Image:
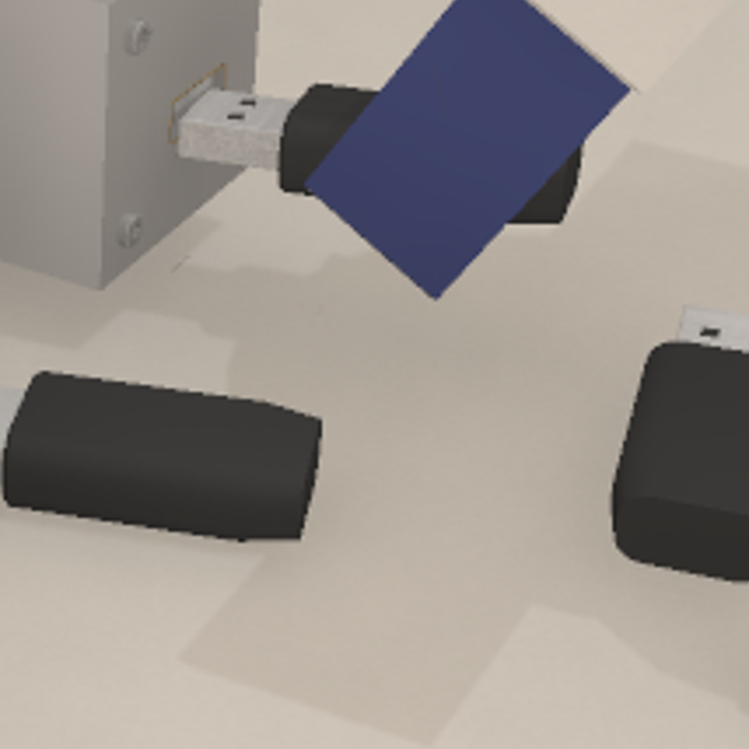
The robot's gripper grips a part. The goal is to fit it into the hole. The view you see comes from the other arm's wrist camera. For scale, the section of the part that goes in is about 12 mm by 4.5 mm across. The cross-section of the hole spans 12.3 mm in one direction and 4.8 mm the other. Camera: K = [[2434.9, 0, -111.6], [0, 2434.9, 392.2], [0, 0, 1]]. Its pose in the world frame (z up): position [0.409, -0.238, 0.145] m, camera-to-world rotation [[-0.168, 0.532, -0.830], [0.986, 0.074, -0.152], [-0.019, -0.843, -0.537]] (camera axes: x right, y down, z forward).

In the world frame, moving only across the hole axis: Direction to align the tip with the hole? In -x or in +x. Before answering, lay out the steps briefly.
Move down in the image ≈ -2.2 mm, along [0.43, -0.20, -0.88]
Move away from the camera ≈ 3.3 mm, along [-0.80, 0.37, -0.48]
x: -2.2 × 0.43 + 3.3 × -0.8 = -3.6 mm
=> -x
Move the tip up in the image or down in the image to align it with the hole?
up
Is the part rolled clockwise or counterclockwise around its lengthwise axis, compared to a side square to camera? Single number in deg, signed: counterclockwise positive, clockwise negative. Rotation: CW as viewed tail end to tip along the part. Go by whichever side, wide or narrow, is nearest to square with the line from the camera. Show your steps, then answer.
Across its tip, its midline runs from (191, 140) to (193, 102)
Square to the camera, that would run from (189, 141) to (195, 102)
So it's rolled about 19° counterclockwise
=> 19
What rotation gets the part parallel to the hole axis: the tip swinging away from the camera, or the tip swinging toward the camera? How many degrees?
away, 10°
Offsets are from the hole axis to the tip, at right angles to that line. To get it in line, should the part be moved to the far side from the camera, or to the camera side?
To the far side from the camera, 3.3 mm.
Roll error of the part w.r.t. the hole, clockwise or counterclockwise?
clockwise
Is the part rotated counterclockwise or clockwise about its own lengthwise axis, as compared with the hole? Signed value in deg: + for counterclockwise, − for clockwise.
-7
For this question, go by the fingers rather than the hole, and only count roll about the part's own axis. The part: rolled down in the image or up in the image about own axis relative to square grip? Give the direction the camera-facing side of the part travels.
up
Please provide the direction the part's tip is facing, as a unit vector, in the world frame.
[-0.22, -0.98, -0.02]
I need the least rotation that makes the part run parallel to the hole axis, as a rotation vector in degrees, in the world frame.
[-1, 1, -12]
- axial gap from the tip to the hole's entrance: 1.4 mm
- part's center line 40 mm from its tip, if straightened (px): (528, 211)
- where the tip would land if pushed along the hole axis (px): (181, 118)
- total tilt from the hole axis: 12°
